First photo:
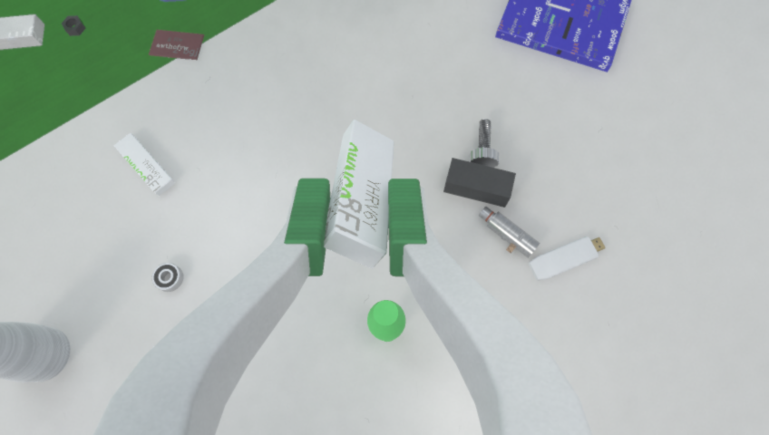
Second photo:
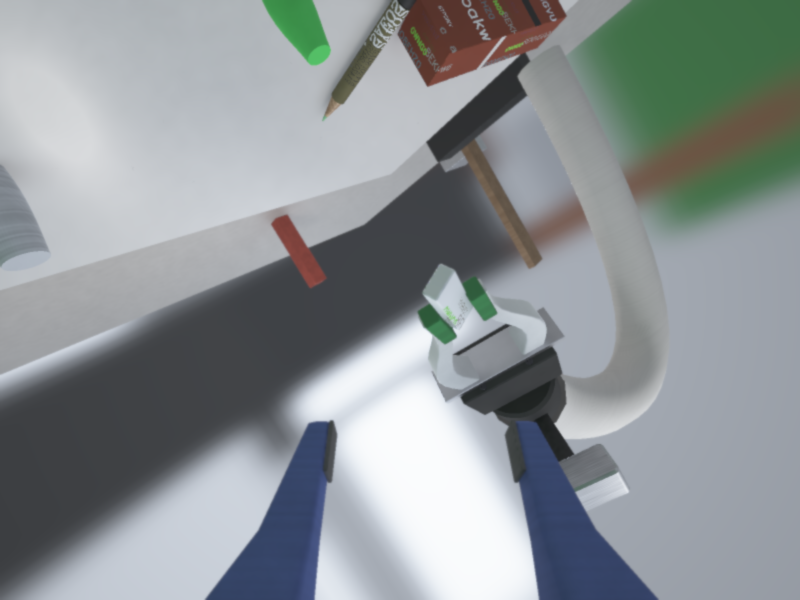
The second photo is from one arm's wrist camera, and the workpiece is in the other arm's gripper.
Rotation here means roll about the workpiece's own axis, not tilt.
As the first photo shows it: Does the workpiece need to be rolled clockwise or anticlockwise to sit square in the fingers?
Anticlockwise
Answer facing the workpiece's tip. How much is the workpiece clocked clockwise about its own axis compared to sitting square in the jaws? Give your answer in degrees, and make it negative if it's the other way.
-31
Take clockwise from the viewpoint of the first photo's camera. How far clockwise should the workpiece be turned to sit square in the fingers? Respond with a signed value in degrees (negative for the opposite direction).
-31
